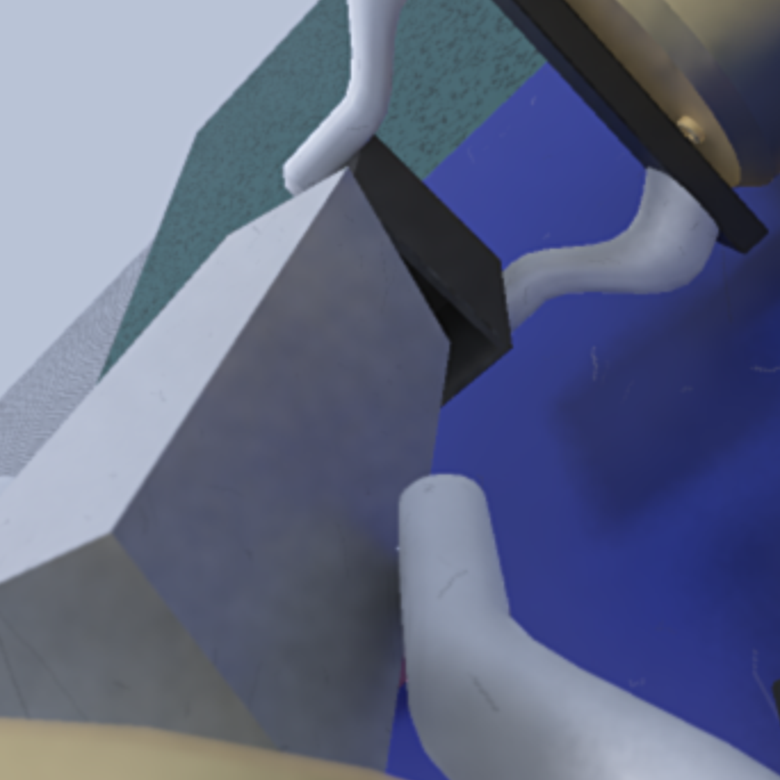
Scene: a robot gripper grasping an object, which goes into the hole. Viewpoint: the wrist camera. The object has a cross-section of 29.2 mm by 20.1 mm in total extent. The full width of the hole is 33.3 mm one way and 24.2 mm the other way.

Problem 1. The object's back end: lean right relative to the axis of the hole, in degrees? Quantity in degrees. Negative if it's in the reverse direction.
-3
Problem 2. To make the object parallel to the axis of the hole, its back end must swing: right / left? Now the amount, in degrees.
3° right
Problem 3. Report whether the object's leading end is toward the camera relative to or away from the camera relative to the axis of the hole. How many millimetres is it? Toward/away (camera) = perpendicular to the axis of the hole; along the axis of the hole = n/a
10.2 mm toward
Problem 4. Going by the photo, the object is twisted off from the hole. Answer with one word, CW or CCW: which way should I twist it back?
CCW
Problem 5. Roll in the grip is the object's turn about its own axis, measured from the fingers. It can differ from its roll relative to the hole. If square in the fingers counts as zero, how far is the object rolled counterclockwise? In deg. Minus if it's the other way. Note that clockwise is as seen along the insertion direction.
30
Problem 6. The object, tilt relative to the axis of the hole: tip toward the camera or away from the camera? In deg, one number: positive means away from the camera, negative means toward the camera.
0
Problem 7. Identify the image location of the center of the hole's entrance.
[371, 328]
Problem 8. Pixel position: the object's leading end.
[339, 289]
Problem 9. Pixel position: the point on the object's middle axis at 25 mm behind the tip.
[306, 361]
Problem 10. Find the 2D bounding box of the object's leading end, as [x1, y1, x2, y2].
[228, 166, 450, 399]
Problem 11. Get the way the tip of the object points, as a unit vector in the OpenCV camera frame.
[0.17, -0.46, 0.87]
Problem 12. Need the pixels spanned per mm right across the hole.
6.2
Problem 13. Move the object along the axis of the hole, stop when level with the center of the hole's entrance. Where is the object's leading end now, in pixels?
[347, 261]
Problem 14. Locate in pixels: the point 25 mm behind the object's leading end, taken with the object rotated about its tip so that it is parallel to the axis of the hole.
[319, 364]
